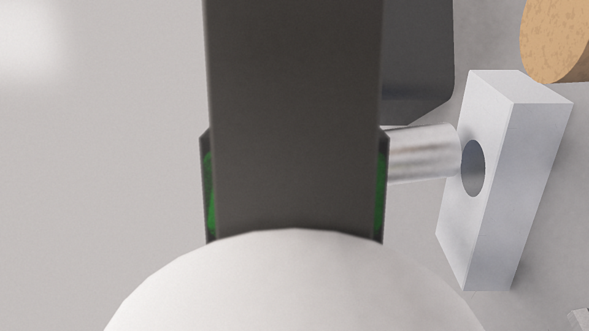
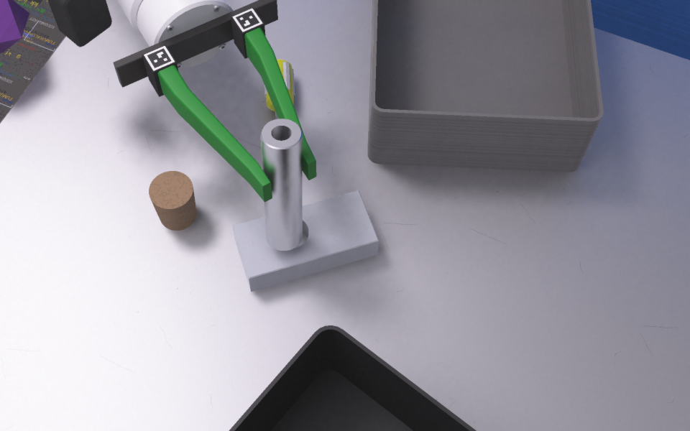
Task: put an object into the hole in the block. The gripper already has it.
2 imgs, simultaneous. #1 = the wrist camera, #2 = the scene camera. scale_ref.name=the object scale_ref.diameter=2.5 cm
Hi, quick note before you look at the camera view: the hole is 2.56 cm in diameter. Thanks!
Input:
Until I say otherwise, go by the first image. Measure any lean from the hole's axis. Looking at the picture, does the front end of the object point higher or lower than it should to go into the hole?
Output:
higher
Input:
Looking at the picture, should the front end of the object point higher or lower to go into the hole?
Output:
lower
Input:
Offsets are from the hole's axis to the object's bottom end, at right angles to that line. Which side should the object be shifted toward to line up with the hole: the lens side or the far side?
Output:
the lens side
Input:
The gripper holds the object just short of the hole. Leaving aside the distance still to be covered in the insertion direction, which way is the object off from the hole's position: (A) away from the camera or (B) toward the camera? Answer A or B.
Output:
A
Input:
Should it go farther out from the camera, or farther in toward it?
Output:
Farther in toward the camera, 2.8 mm.
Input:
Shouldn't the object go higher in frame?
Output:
No
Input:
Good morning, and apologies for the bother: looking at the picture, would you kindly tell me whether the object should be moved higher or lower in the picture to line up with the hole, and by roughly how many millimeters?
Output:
Lower, by 8.5 mm
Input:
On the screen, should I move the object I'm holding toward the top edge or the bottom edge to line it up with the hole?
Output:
bottom
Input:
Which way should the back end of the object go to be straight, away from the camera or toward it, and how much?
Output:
Away from the camera, 5.7 degrees.
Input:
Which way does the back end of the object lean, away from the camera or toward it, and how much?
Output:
Toward the camera, 5.7 degrees.
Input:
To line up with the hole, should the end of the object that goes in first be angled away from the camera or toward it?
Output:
toward
